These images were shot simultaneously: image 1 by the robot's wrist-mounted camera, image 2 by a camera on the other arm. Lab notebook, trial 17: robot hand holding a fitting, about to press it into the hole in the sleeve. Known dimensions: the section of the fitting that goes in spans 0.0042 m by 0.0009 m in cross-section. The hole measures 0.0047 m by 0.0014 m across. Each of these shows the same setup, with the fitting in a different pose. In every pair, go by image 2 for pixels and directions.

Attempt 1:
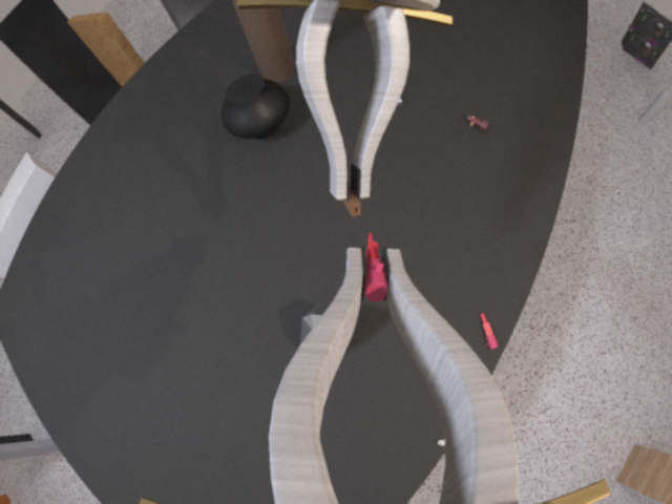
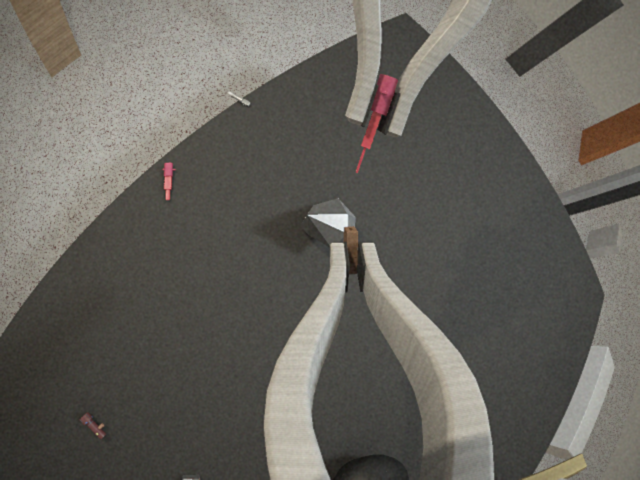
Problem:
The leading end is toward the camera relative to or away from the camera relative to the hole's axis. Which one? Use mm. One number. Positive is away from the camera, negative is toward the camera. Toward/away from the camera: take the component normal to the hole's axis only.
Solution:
-1.7
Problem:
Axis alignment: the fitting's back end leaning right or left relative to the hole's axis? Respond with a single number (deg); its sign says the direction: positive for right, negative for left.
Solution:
18.3
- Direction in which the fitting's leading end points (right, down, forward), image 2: [-0.28, 0.86, 0.43]

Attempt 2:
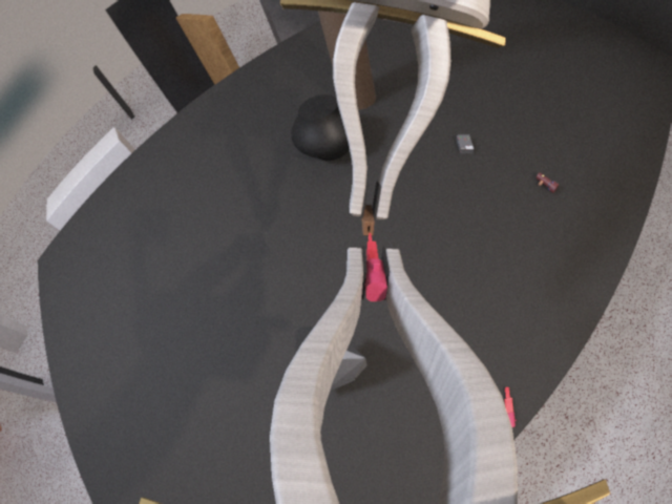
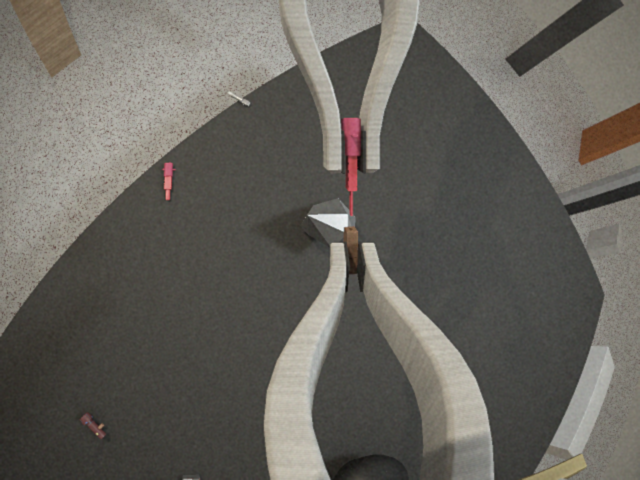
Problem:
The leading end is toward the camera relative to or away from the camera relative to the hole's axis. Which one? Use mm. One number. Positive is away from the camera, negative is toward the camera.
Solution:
0.0
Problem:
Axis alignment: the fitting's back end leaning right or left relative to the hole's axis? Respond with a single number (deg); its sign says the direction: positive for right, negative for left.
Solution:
0.0
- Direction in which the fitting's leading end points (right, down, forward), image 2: [0.02, 0.94, 0.35]
